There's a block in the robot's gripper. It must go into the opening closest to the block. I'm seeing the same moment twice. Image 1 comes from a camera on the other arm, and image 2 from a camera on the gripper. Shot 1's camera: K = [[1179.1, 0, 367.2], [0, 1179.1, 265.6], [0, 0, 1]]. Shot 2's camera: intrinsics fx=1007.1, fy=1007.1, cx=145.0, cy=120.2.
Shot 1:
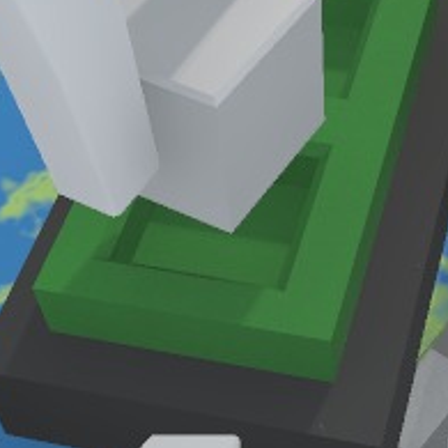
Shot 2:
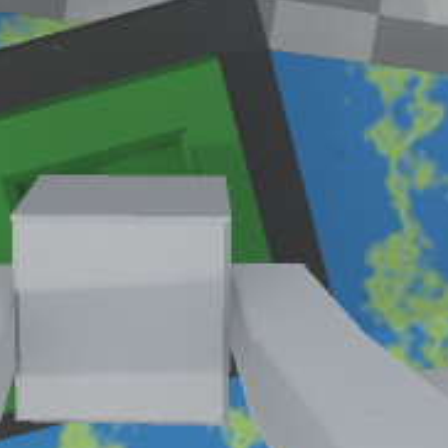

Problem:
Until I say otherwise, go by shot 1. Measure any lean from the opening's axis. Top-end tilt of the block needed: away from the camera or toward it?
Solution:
The top end needs tilting 3.2° toward the camera.

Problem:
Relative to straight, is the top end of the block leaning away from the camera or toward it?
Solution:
It leans 3.2 degrees away from the camera.

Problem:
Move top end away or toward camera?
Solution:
toward

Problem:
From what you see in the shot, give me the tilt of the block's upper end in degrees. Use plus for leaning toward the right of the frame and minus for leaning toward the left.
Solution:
2.3°

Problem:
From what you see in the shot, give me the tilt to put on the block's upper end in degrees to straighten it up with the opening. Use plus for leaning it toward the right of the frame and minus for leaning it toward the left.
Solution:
-2.3°

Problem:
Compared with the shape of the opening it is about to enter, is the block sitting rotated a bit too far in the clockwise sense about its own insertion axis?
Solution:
Yes

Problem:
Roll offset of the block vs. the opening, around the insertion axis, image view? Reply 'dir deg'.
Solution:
cw 15.3

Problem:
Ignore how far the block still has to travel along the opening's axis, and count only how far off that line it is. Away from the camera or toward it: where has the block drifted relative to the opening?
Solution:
Toward it
